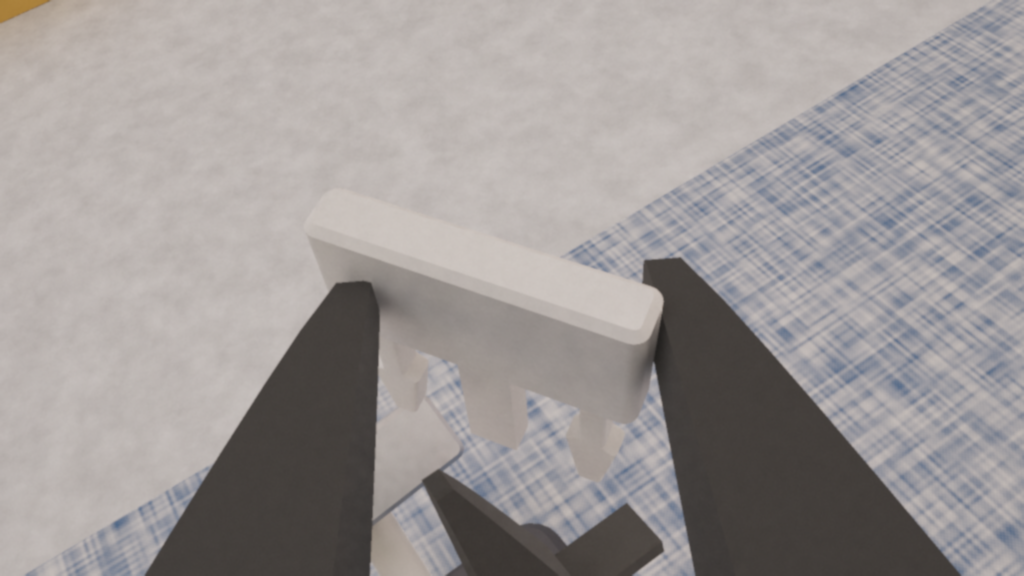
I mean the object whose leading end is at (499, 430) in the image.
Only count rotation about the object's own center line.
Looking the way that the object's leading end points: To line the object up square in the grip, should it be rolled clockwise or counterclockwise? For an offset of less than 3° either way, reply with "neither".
Counterclockwise
